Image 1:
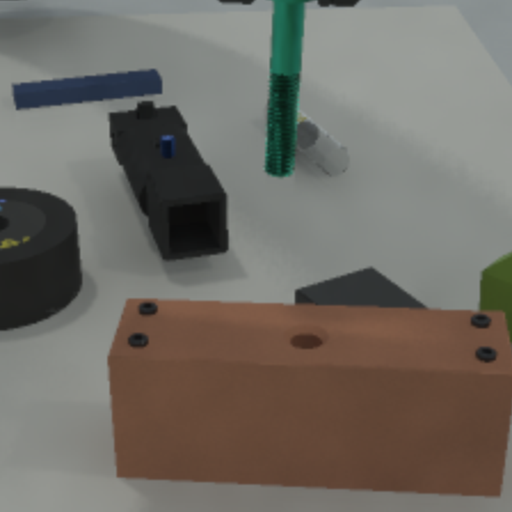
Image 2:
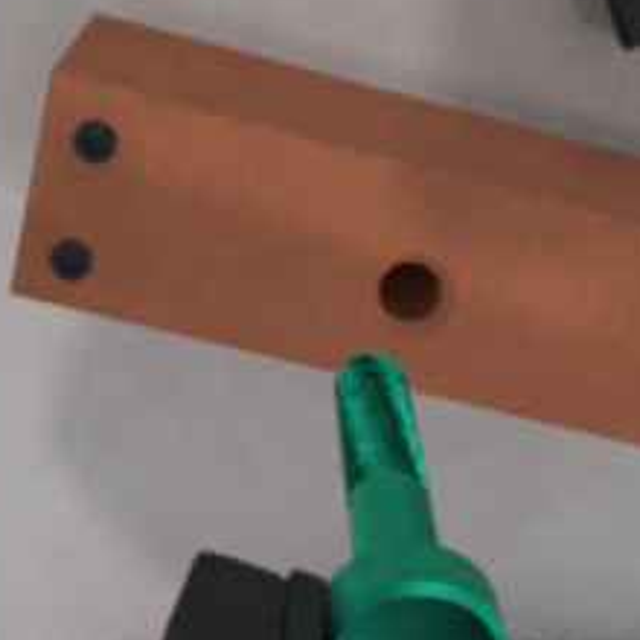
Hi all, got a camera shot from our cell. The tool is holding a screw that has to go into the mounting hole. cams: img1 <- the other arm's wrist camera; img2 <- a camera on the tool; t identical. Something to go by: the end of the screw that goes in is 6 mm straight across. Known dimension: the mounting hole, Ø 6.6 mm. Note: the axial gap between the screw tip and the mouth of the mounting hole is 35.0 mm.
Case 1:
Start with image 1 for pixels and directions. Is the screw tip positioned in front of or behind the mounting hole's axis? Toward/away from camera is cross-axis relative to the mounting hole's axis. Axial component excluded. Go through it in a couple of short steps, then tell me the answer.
Image 1: tip at (279, 171), mounting hole at (306, 336)
Image 2: tip at (370, 383), mounting hole at (410, 296)
Let g be the gap along the axis, d the offset away from image 1's camera, and s the offset to the right in image 1
s ≈ -5.9 mm
In image 1 it looks 31.8 mm out along the axis: 0.84 g + 0.54 d + 0.01 s = 31.8
In image 2 it looks 6.6 mm out along the axis: 0.35 g - 0.88 d + 0.32 s = 6.6
Solving: g = 35.1 mm, d = 4.3 mm
Final answer: Behind
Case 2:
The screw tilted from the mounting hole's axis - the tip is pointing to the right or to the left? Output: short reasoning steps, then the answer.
Tip at (279, 171)
30 mm back along its center line: (288, 19)
If it were straight, that would be at (280, 18)
The difference has a component of 8.0 px to the right
At about 5.53 px/mm, that's 8.0 / 5.53 = 1.4 mm
Its rear end leans asin(1.4 / 30) = 3° that way, so its tip points to the left
Final answer: Left
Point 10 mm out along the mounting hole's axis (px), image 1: (306, 294)
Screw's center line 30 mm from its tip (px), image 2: (400, 580)
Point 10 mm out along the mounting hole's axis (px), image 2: (414, 332)
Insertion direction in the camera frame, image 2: [-0.02, -0.41, 0.91]
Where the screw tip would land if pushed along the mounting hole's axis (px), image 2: (363, 245)
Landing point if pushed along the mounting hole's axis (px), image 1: (277, 325)
